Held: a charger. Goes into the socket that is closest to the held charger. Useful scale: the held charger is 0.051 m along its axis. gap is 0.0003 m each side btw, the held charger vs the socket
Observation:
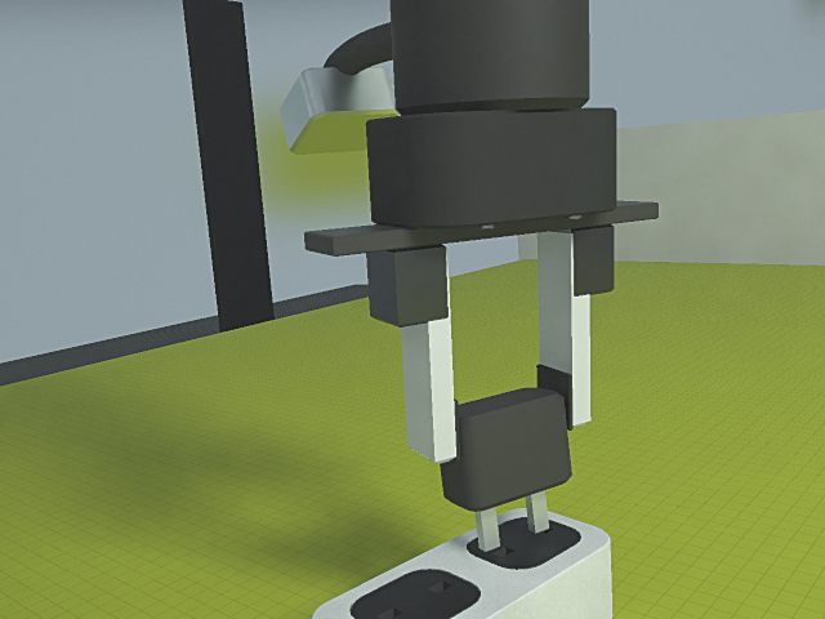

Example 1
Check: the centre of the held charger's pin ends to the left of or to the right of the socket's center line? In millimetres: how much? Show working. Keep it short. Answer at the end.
Lower end at (515, 539), socket at (524, 541)
Gap along the axis ≈ 2.2 mm
Pushed straight in, it lands at (515, 545)
Its miss has a component of 8.9 px left
Scale that way ≈ 2.78 px/mm
Offset = 8.9 / 2.78 = 3.2 mm
Answer: 3.2 mm left
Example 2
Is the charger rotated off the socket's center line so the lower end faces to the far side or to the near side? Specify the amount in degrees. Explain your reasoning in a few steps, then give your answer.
Lower end at (515, 539)
50 mm back along its center line: (498, 404)
If it were straight, that would be at (508, 405)
The difference has a component of 2.5 px to the far side
At about 0.84 px/mm, that's 2.5 / 0.84 = 3.0 mm
Its top leans asin(3.0 / 50) = 3° that way, so its lower end points to the near side
Answer: 3° to the near side
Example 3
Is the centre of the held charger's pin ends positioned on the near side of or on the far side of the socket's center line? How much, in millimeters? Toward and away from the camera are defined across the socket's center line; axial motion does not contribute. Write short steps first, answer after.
Lower end at (515, 539), socket at (524, 541)
Gap along the axis ≈ 2.2 mm
Pushed straight in, it lands at (515, 545)
Its miss has a component of 4.0 px to the near side
Scale that way ≈ 1.27 px/mm
Offset = 4.0 / 1.27 = 3.1 mm
Answer: 3.1 mm to the near side
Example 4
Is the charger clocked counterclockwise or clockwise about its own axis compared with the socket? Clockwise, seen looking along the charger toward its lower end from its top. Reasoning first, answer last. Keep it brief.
Across its lower end, its midline runs from (482, 551) to (546, 528)
Matched to the socket, that would run from (488, 553) to (539, 526)
So it's rolled about 13° clockwise
Answer: Clockwise
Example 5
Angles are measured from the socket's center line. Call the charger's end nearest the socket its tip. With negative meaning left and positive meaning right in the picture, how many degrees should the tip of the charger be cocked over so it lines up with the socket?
-4°
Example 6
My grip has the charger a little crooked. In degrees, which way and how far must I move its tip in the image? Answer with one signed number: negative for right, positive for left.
4°
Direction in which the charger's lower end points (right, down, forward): [0.13, 0.99, 0.11]
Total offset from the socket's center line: 4.5 mm
